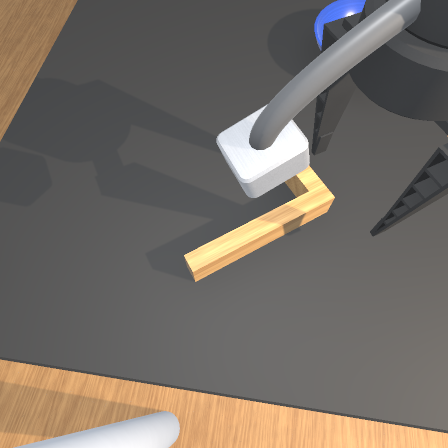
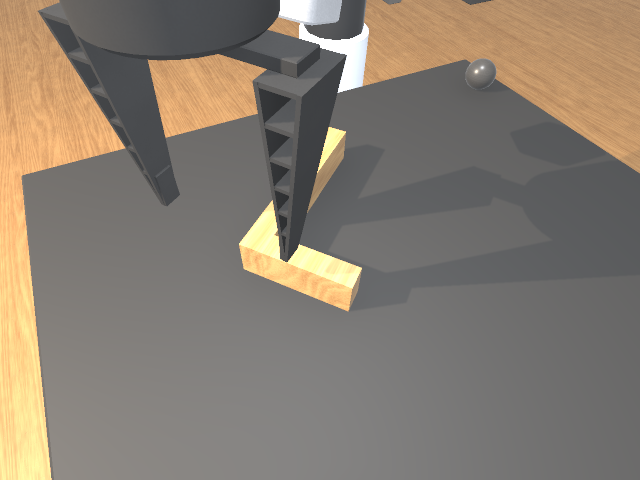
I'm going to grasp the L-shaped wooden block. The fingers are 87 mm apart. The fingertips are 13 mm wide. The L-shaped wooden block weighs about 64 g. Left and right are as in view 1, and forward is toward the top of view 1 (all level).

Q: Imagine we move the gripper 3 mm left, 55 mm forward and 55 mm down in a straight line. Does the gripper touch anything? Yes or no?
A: Yes
